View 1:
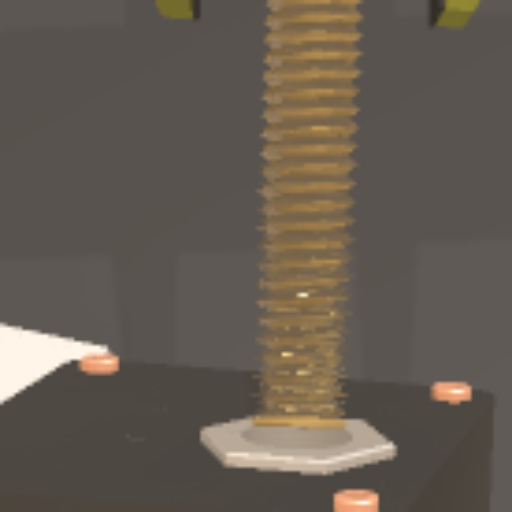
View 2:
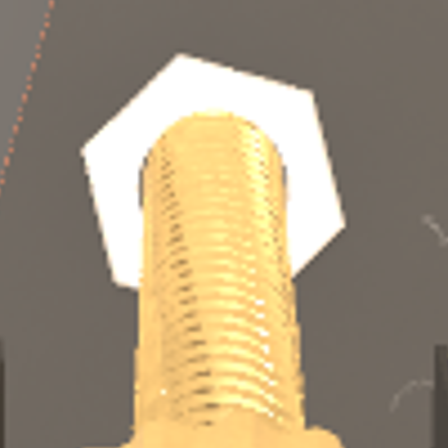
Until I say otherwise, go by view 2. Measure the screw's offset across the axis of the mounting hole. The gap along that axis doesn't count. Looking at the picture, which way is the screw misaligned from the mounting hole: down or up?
Up
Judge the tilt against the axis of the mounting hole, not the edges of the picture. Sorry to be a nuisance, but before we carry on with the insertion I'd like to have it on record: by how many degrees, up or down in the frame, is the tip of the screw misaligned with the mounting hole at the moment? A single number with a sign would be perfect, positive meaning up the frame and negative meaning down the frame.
+14°
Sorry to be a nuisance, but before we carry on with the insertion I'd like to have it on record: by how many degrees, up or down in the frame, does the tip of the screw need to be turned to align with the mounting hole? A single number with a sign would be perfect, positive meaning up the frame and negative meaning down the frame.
-14°
